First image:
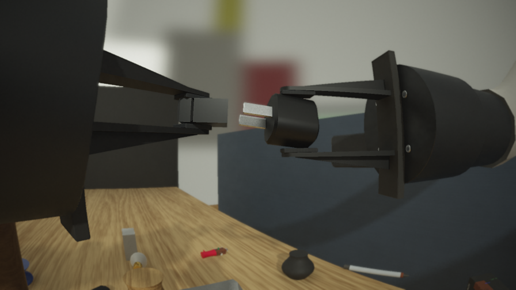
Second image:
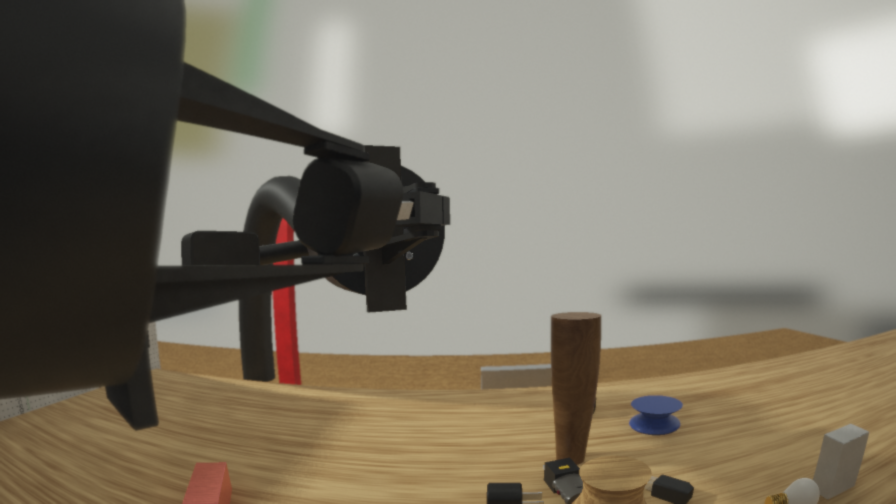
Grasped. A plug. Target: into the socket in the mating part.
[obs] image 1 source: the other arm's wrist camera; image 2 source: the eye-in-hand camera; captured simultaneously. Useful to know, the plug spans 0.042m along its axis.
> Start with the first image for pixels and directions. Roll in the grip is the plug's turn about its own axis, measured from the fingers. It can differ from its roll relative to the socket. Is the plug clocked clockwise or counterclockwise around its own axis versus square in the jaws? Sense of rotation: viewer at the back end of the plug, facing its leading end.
Clockwise
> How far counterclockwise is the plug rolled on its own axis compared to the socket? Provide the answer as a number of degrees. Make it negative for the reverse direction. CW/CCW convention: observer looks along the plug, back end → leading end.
-23.0
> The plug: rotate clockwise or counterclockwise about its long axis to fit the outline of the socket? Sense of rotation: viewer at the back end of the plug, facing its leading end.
Counterclockwise
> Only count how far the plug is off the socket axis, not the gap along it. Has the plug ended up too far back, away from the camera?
Yes
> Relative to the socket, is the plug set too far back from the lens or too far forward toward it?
Too far back from the lens, 4.1 mm.
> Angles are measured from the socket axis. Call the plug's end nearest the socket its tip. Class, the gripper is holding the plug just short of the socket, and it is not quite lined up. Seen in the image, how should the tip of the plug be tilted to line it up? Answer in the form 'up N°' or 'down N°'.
down 6.0°
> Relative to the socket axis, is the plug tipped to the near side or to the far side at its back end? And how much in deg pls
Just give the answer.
3.6 deg to the far side
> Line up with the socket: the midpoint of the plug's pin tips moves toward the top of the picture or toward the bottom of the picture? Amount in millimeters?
0.2 mm down
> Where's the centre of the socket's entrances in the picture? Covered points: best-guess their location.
(227, 114)
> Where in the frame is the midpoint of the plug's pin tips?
(241, 114)
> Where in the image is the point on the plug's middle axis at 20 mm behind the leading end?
(275, 119)
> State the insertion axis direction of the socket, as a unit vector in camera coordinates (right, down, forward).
[-0.99, -0.03, -0.14]
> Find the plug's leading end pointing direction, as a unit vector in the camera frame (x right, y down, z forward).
[-0.97, -0.12, -0.21]
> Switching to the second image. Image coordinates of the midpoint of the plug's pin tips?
(395, 204)
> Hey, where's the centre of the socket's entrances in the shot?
(398, 208)
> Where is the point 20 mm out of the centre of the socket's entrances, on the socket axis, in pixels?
(365, 205)
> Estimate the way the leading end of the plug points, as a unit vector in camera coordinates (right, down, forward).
[0.40, -0.12, 0.91]
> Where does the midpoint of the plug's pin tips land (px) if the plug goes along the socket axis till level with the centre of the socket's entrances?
(406, 205)
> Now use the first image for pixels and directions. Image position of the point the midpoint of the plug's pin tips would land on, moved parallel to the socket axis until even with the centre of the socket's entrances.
(227, 113)
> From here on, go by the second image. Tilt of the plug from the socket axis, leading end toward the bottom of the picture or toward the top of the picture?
Up
